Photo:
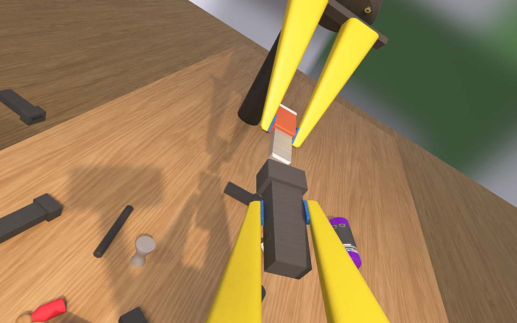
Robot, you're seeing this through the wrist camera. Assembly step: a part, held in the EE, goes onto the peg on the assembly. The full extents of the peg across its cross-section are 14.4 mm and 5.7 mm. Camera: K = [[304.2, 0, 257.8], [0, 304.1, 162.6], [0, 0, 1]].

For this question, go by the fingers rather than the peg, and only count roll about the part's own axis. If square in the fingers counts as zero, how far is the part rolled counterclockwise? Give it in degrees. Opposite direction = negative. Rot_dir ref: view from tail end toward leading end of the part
-27
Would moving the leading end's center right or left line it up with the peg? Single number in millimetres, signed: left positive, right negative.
+1
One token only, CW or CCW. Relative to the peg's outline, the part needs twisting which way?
CW
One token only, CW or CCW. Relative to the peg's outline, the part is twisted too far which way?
CCW
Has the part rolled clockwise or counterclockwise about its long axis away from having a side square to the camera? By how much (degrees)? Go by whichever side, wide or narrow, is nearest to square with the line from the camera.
32° clockwise
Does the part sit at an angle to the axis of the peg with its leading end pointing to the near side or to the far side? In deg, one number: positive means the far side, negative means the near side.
-4
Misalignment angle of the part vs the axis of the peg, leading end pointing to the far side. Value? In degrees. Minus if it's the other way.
-4
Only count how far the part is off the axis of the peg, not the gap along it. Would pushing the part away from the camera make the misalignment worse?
No
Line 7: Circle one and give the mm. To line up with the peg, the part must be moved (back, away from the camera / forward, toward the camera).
Back, away from the camera, 2 mm
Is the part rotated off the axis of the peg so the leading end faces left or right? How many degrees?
6° left
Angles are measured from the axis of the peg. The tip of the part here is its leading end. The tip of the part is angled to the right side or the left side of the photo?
It is angled to the left side.
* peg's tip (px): (279, 161)
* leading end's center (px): (280, 173)
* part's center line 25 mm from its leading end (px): (283, 206)
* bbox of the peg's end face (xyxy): [270, 156, 288, 167]
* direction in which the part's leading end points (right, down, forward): [0.00, -0.69, 0.72]
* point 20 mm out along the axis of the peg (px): (277, 183)
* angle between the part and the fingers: 10°
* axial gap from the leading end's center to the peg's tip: 13 mm
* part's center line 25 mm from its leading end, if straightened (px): (278, 203)
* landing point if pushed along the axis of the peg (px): (281, 159)
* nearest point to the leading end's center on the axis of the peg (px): (278, 175)
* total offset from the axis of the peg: 2 mm
